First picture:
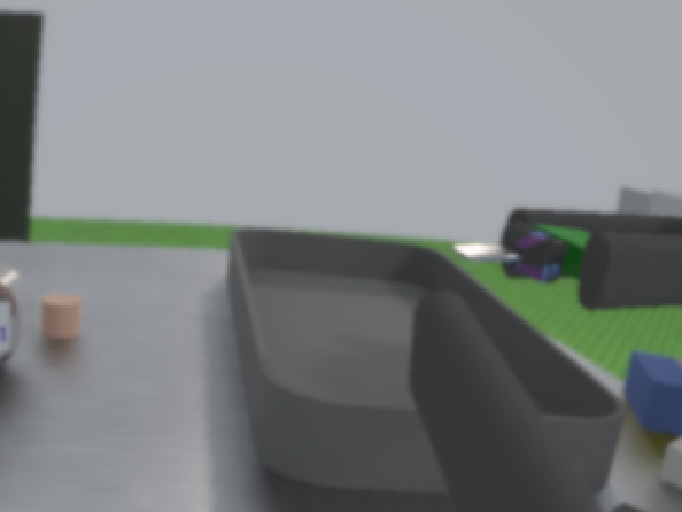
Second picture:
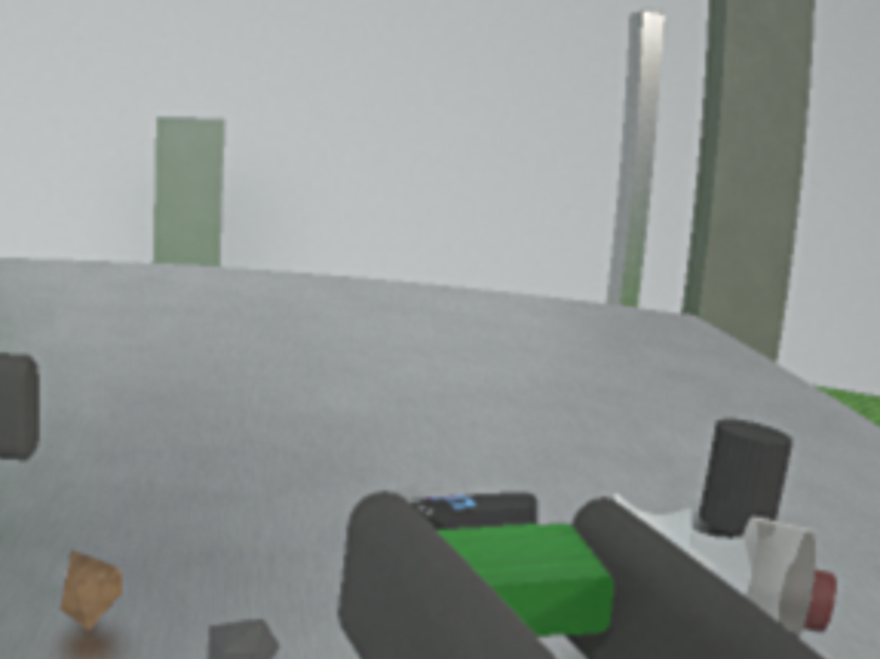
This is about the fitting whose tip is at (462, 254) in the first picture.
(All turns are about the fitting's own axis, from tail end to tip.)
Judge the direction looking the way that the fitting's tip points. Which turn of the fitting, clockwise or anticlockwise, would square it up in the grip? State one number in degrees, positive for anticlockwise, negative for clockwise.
-5

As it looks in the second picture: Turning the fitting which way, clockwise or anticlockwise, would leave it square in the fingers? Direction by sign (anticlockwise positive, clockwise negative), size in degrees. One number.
-5

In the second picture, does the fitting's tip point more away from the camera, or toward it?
away
